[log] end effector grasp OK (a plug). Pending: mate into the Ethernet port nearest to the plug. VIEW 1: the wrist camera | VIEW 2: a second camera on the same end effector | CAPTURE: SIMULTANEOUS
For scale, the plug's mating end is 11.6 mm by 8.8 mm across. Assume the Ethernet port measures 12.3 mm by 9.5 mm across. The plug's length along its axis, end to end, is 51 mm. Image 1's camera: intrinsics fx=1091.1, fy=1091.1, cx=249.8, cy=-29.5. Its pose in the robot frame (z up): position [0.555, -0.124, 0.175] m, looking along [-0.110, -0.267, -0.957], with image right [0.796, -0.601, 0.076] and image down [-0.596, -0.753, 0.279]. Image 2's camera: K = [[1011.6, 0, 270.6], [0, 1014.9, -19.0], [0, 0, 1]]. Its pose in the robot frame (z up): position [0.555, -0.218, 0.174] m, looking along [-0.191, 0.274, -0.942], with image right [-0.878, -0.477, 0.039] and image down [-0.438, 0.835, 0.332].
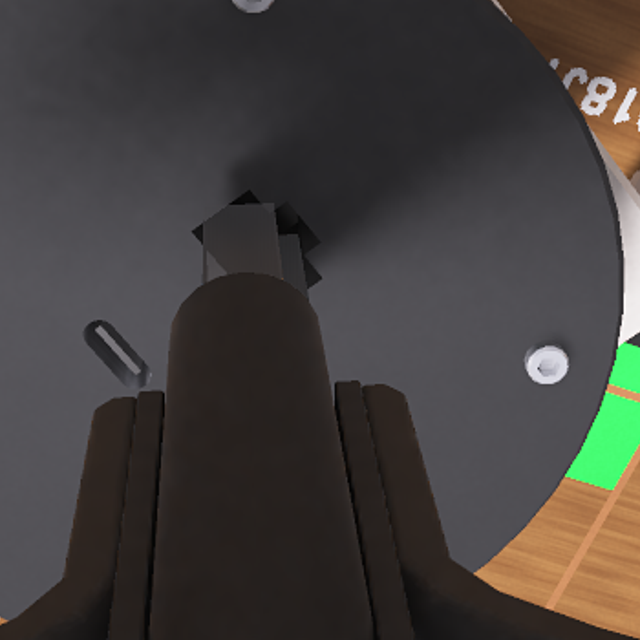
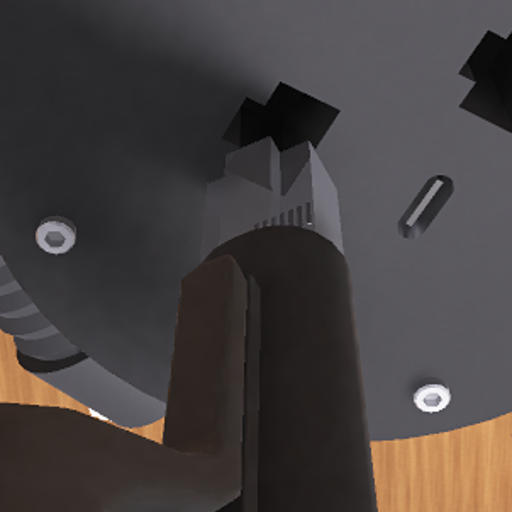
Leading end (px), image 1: (241, 259)
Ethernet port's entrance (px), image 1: (257, 255)
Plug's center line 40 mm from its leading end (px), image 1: (258, 579)
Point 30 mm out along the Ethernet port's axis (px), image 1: (273, 449)
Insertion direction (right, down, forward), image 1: [-0.03, -0.22, 0.97]
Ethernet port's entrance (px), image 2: (282, 140)
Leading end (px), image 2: (272, 185)
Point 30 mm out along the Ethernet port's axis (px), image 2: (287, 344)
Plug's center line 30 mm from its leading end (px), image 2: (273, 413)
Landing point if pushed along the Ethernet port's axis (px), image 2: (271, 159)
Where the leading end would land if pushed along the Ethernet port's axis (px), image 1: (240, 237)
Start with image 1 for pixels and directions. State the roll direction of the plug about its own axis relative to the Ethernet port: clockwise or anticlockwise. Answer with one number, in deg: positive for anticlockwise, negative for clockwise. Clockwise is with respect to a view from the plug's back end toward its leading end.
-35.0
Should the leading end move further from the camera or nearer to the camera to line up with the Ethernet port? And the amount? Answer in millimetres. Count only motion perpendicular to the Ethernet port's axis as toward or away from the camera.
Further, 2.1 mm
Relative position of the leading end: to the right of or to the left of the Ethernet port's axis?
Left
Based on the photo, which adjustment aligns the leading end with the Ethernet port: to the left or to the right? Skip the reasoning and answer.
Right
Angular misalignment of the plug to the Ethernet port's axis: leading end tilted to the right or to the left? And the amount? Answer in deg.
Left, 0.1 degrees
